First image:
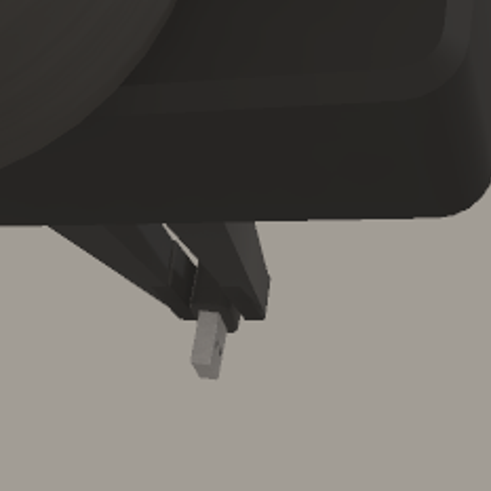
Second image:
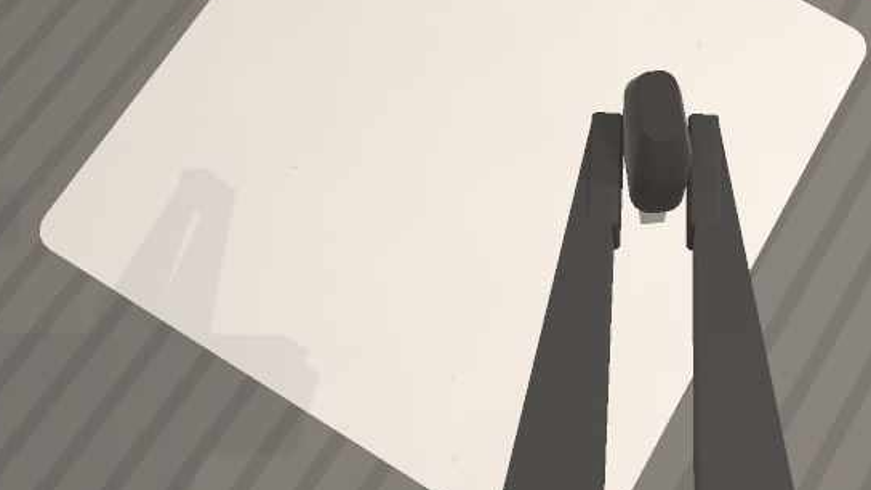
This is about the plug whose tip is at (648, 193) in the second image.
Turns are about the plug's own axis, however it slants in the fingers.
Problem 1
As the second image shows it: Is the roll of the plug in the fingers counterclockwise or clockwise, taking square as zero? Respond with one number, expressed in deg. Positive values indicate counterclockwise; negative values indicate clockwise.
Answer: 8.9
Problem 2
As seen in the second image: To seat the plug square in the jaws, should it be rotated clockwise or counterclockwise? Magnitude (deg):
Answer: clockwise, 8.9 degrees
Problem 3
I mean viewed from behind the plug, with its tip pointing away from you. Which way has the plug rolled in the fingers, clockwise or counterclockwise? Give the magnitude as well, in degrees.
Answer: counterclockwise, 8.9 degrees
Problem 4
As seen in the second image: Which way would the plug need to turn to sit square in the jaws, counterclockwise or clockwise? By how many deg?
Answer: clockwise, 8.9 degrees
